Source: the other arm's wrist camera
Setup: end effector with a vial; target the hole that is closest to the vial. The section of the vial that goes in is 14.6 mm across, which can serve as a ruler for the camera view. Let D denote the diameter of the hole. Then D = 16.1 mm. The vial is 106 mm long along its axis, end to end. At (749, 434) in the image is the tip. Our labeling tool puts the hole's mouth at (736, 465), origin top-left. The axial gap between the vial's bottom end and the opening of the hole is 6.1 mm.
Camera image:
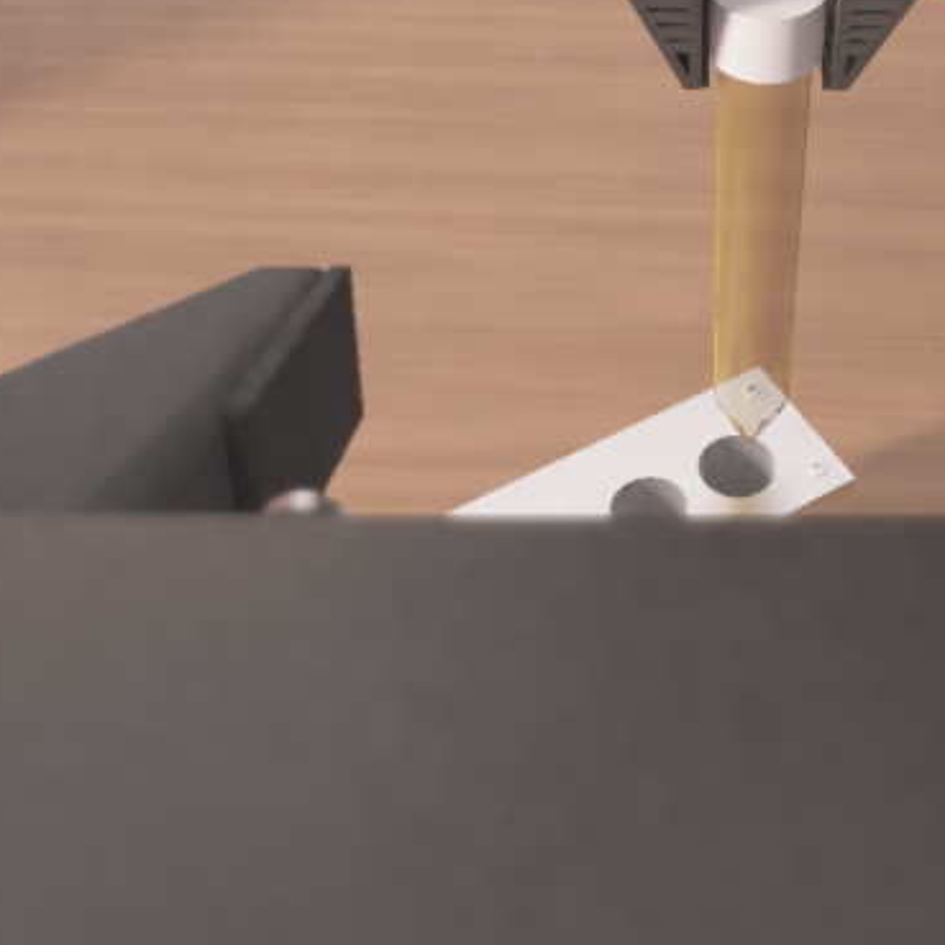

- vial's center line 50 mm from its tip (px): (757, 257)
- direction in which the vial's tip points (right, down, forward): [0.00, 0.71, 0.70]
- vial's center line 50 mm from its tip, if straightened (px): (757, 257)
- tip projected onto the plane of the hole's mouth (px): (748, 452)

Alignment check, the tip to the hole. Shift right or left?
left

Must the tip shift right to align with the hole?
no

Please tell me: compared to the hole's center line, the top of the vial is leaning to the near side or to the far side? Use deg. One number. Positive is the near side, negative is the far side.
0

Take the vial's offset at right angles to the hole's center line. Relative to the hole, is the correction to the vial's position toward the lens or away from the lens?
Toward the lens

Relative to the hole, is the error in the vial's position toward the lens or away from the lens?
Away from the lens
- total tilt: 0°
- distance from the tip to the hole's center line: 4.1 mm
